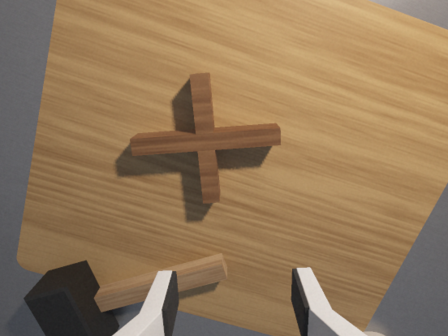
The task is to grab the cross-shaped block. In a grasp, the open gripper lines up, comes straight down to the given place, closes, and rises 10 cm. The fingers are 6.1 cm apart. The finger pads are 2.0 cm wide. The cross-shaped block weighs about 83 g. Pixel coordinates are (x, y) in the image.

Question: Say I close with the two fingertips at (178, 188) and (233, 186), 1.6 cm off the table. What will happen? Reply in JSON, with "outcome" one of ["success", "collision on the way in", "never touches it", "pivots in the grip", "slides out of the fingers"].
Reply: {"outcome": "success"}
